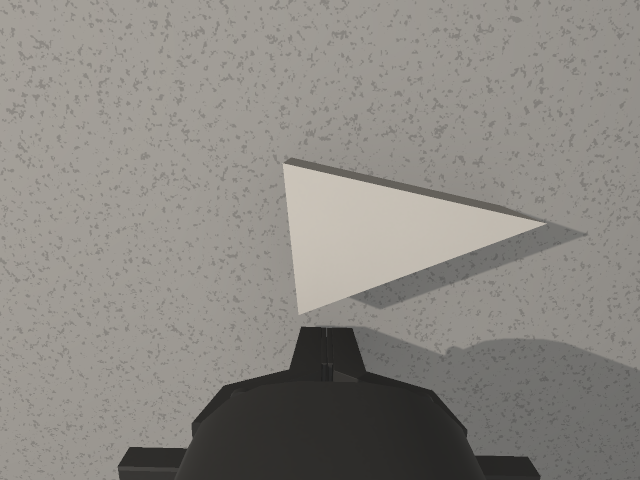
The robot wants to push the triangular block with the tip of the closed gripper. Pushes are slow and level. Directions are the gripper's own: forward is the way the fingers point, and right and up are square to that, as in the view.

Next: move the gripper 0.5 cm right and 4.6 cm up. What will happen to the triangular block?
It slides, and turns clockwise by about 25° (seen from above).

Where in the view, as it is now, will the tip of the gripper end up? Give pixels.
(346, 221)

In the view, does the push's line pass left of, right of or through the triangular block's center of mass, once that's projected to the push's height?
Left of it

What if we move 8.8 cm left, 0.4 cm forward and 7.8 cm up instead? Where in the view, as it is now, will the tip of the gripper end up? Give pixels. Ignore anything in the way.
(39, 108)
